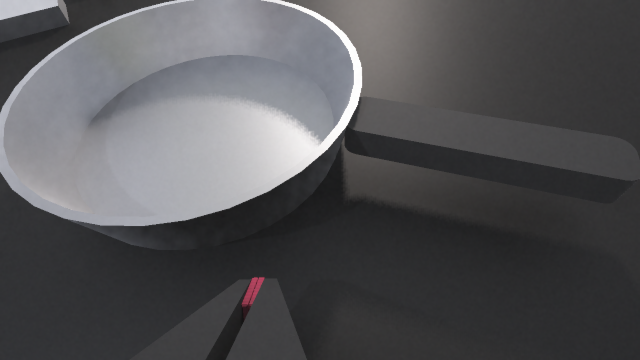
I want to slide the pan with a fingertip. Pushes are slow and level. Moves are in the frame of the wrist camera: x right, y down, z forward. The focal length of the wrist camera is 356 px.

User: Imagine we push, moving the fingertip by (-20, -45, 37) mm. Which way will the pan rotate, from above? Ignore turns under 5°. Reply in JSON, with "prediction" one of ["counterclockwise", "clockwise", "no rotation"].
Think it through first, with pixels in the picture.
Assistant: The push goes from (260, 296) to (229, 162).
In the picture, it goes mostly up.
The center of mass is at (216, 118). Projected to the push's height, it's at (212, 105).
The push's line passes through the center of mass.
Pushing up, through the center of mass, slides it with almost no turn.
Answer: {"prediction": "no rotation"}

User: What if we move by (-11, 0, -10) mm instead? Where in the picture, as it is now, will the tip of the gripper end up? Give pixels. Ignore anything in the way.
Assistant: (217, 306)

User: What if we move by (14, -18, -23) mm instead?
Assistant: (300, 254)

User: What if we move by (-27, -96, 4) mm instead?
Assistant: (183, 6)
